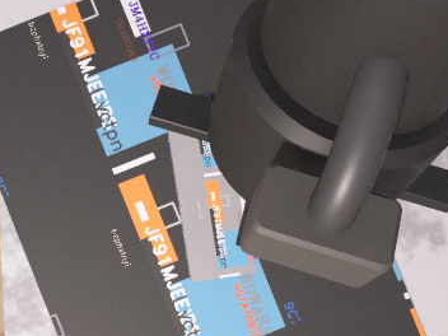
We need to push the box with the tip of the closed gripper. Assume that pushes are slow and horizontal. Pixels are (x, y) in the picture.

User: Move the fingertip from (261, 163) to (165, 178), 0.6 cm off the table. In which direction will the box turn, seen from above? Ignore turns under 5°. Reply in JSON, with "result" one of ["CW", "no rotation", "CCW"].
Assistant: {"result": "CCW"}

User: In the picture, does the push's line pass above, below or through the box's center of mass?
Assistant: Above it

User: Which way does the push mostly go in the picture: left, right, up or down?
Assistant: left
